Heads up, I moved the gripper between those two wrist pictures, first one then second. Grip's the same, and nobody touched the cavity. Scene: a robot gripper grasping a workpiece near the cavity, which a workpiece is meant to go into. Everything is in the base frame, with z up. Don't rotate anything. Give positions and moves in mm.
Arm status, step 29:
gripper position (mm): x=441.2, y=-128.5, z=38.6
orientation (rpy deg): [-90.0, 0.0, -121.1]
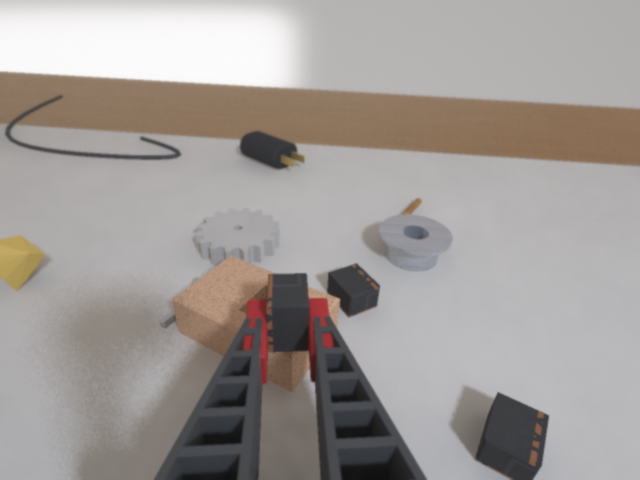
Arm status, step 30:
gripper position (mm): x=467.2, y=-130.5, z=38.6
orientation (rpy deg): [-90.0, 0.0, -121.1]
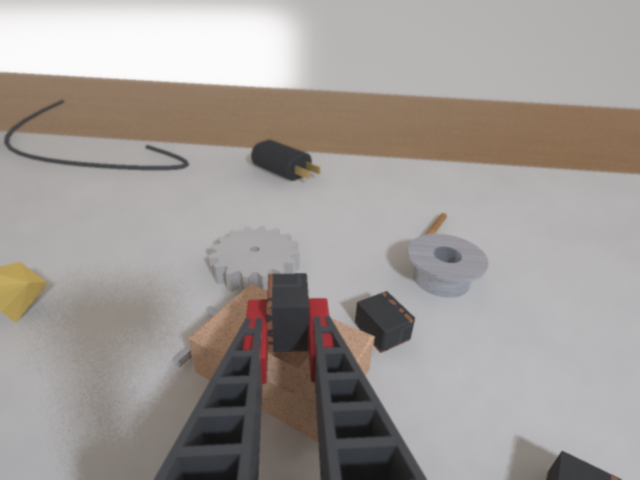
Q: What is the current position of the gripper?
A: x=467.2, y=-130.5, z=38.6
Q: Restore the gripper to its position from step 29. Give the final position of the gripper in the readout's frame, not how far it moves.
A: x=441.2, y=-128.5, z=38.6
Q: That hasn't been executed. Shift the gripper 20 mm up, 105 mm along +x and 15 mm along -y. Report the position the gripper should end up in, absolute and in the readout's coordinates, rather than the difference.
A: x=572.2, y=-145.5, z=58.6
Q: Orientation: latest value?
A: [-90.0, 0.0, -121.1]
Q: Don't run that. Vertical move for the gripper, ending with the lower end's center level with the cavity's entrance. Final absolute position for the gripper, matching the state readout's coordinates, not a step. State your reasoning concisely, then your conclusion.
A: Now at x=467.2, y=-130.5, z=38.6
Move by x=0.0, y=0.0, z=-8.3
x: 467.2 + 0.0 = 467.2
y: -130.5 + 0.0 = -130.5
z: 38.6 - 8.3 = 30.3
So: x=467.2, y=-130.5, z=30.3
